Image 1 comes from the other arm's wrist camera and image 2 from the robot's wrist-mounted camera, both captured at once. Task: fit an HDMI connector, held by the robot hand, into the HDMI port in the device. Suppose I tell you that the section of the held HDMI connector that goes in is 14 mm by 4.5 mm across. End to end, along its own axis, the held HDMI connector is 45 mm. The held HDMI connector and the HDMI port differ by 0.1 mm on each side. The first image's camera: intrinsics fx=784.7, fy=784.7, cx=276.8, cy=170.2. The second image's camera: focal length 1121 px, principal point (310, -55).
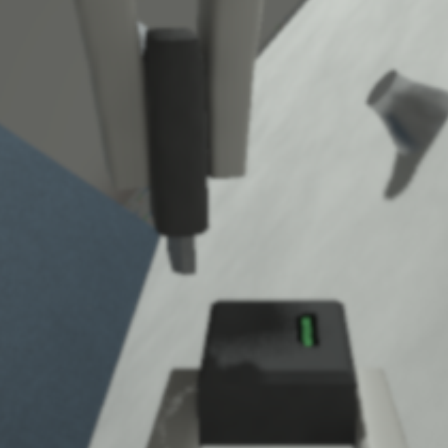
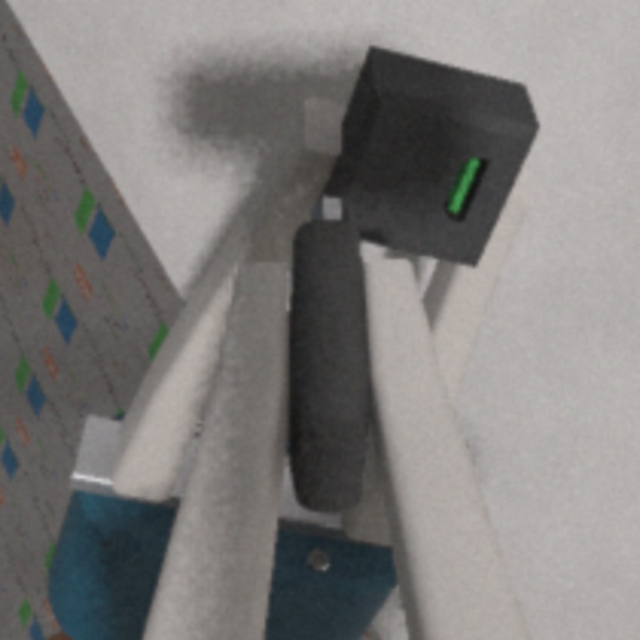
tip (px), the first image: (180, 261)
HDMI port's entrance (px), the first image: (307, 328)
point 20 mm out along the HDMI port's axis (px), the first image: (308, 241)
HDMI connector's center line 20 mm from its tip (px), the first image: (176, 166)
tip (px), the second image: (323, 231)
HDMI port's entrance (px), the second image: (464, 189)
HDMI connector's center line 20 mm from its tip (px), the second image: (326, 320)
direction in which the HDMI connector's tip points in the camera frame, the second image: [-0.01, -0.42, 0.91]
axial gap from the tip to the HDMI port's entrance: 16.8 mm
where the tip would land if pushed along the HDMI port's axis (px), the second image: (321, 168)
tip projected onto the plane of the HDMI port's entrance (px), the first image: (183, 335)
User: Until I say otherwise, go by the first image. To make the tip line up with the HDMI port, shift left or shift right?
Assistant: right
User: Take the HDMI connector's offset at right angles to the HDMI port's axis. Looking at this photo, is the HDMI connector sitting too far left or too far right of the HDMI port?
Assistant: It's sitting too far left.
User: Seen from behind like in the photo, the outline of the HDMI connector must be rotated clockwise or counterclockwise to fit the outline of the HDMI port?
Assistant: clockwise
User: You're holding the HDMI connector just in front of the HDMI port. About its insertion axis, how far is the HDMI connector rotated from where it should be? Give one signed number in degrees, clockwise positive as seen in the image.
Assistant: -13.5°
